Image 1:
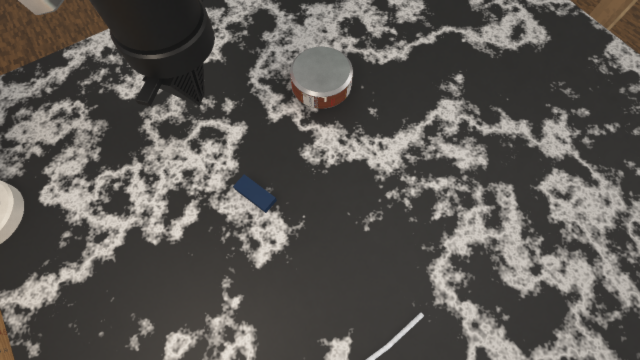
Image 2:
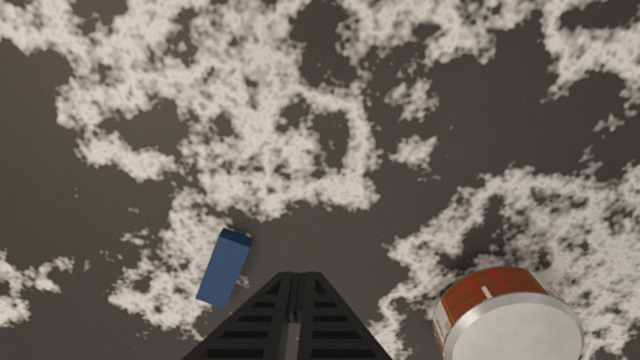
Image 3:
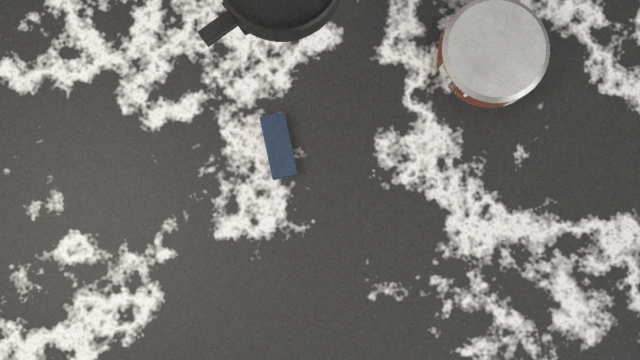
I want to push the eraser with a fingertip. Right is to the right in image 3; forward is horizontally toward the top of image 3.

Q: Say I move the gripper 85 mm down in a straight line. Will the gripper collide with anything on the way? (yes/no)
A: no
